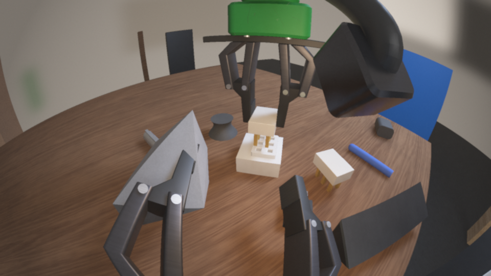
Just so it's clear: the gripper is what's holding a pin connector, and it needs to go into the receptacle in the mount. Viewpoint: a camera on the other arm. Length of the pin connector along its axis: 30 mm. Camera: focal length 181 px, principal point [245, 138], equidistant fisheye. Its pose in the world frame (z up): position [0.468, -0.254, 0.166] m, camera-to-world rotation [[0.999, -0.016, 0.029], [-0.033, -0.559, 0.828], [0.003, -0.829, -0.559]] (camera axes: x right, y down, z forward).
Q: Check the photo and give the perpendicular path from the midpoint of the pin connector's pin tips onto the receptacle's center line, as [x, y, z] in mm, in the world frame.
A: [3.1, 1.0, 0.0]
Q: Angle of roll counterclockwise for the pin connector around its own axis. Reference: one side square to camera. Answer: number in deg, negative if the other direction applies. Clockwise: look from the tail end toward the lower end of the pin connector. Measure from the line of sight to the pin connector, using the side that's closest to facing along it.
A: -8.4
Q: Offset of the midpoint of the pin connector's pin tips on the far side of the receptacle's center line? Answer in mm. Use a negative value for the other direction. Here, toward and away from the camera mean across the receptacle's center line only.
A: -1.5
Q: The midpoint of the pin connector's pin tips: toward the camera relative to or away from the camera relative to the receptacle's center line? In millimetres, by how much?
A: toward, 1.5 mm
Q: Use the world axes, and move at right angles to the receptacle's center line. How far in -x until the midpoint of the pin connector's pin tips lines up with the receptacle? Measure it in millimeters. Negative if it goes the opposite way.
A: -3.1
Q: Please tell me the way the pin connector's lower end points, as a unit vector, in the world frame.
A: [0.00, 0.00, -1.00]
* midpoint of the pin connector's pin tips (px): [263, 139]
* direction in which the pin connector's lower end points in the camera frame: [0.00, 0.83, 0.56]
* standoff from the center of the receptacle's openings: 6.0 mm
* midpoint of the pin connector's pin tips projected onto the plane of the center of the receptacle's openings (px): [263, 144]
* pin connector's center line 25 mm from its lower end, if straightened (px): [264, 119]
